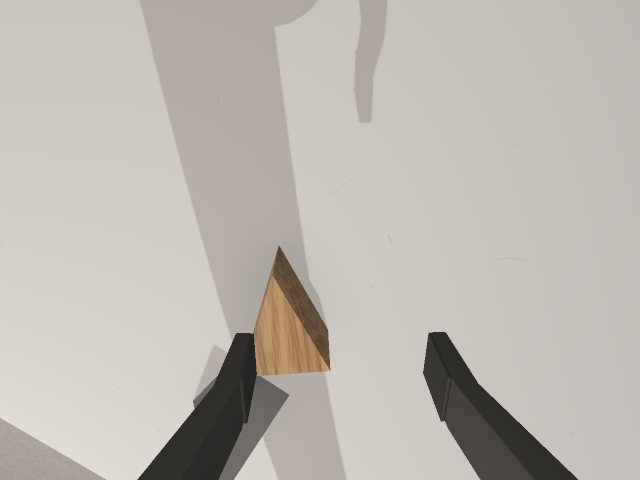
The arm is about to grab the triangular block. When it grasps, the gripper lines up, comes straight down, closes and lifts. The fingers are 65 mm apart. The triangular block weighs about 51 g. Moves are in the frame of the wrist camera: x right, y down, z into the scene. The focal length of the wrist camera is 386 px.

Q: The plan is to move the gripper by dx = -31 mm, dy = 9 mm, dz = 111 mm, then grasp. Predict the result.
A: It's held firmly, and lifts cleanly.

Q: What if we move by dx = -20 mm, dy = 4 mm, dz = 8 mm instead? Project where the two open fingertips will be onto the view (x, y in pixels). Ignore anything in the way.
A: [209, 357] and [371, 357]

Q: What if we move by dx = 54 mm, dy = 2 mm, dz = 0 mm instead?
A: [396, 360] and [565, 359]

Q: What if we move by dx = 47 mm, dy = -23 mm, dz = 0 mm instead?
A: [379, 293] and [548, 292]

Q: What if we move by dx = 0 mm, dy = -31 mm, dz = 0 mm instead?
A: [255, 271] and [425, 271]
